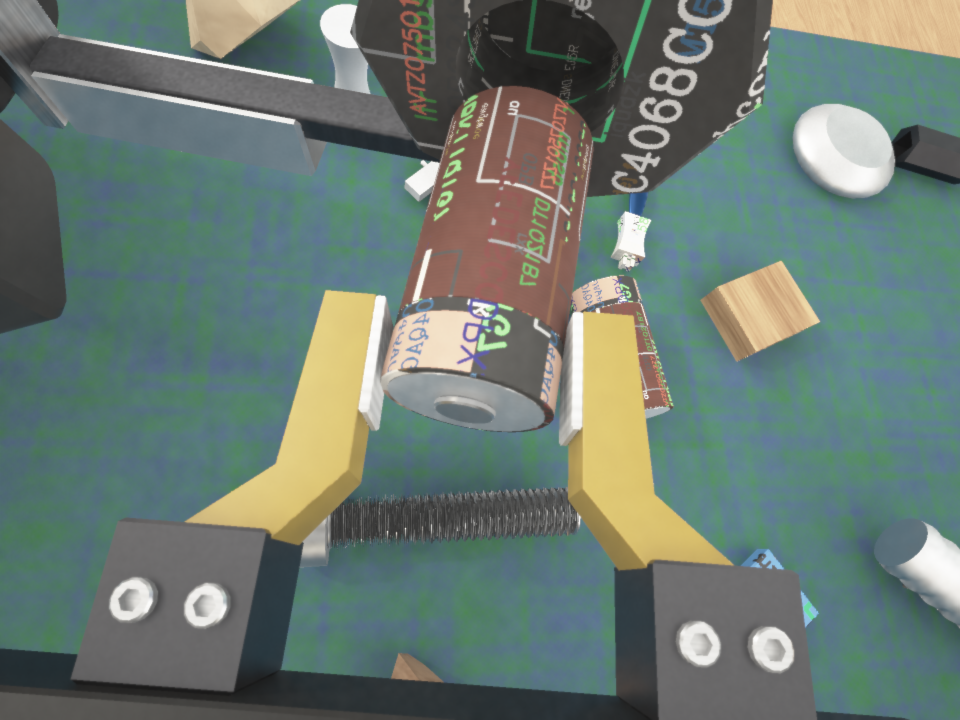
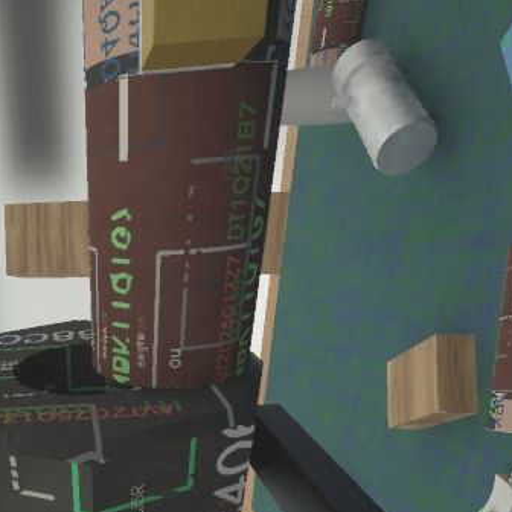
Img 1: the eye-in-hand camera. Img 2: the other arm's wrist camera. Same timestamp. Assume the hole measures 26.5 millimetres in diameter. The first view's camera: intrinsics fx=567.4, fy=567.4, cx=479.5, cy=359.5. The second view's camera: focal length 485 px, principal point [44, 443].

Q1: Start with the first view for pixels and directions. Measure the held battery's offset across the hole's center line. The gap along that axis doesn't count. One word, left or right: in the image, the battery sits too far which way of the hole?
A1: left
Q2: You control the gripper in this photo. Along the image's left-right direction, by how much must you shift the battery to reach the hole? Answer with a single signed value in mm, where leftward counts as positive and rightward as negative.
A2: -1 mm
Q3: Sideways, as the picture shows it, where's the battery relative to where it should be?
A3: Too far left
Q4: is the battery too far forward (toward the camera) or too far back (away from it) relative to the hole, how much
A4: too far back, 14 mm
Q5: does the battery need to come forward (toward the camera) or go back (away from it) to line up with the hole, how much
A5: forward, 14 mm
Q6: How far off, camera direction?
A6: 14 mm too far from the camera.
